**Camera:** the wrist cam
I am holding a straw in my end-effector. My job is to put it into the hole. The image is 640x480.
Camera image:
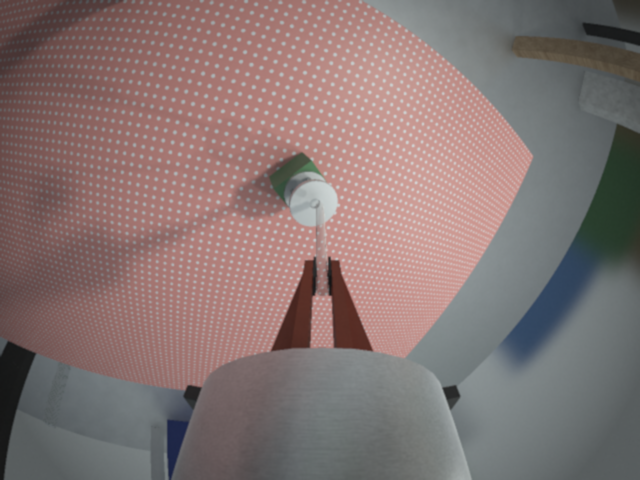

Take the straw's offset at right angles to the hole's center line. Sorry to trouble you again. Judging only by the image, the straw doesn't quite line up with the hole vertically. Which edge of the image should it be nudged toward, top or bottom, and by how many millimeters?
Bottom, 2.8 mm

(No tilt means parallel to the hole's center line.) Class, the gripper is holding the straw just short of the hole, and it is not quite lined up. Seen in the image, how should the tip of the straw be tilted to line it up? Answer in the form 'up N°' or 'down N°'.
down 2°

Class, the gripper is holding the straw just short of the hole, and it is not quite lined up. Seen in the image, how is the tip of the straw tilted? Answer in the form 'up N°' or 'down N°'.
up 2°

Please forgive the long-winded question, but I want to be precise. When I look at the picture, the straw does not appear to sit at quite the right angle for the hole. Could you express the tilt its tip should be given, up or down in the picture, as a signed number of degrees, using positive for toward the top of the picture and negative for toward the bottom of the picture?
-2°

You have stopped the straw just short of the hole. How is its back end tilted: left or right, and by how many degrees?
Left, 16°

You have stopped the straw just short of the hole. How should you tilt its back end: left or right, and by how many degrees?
Right, 16°

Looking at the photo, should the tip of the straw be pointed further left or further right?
It should be pointed further left.
